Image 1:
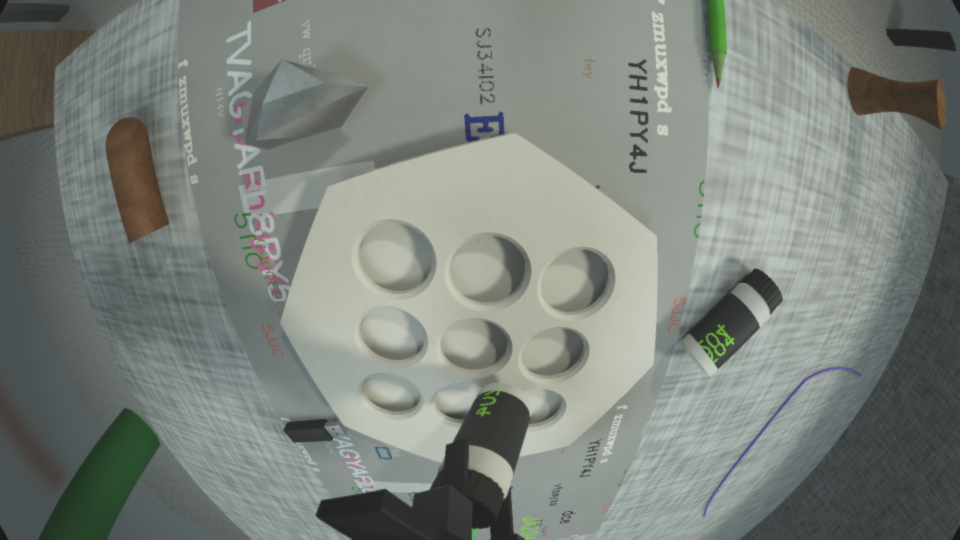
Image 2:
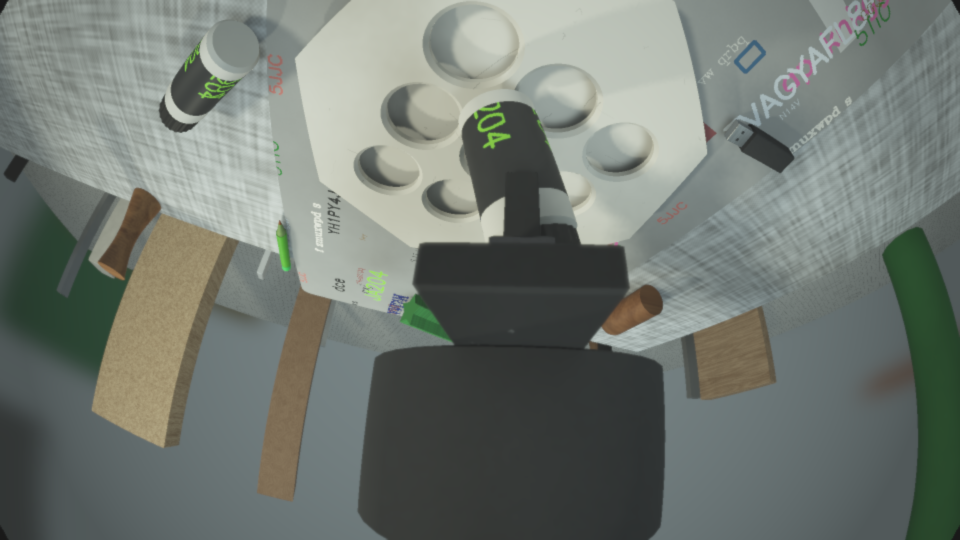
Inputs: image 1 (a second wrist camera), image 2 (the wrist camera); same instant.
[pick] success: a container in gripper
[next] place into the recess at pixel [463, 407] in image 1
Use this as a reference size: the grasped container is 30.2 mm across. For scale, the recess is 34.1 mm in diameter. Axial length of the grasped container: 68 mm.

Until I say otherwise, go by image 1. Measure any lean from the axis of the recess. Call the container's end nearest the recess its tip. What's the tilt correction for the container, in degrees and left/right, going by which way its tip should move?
19.1° left
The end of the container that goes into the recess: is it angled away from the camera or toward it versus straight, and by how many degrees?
Away from the camera, 4.8°
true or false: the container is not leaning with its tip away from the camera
false
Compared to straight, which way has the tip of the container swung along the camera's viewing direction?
Away from the camera
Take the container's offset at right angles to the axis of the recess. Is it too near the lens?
Yes
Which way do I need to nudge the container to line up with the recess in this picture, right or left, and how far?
Left, 23 mm
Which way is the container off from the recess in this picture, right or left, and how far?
Right, 23 mm
